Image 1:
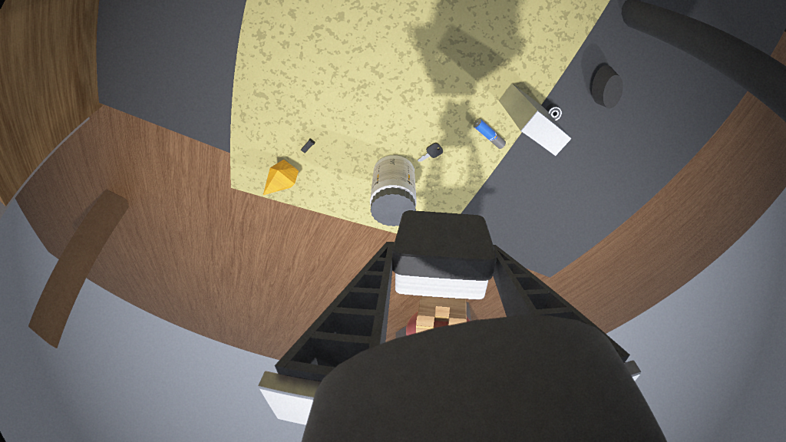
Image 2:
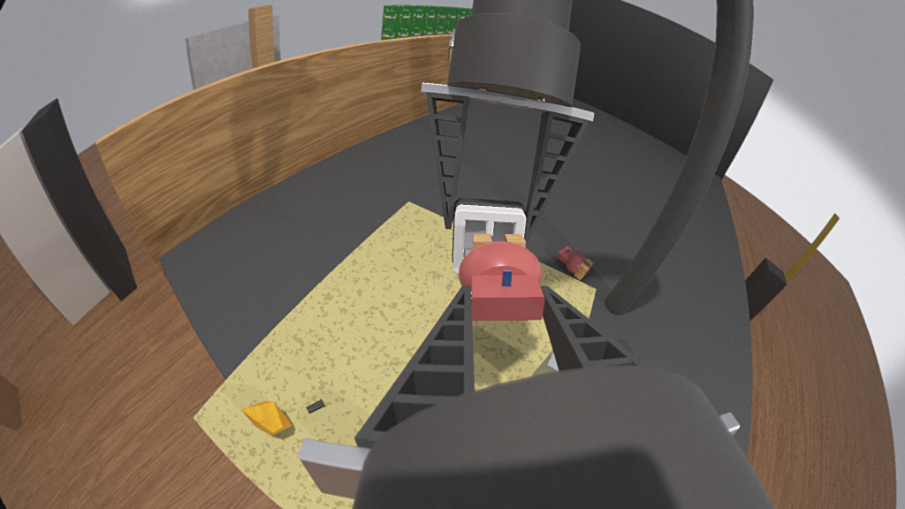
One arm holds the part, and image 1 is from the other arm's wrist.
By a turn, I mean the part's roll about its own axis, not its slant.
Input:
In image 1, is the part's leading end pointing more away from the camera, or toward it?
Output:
toward
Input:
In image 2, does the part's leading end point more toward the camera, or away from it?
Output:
away
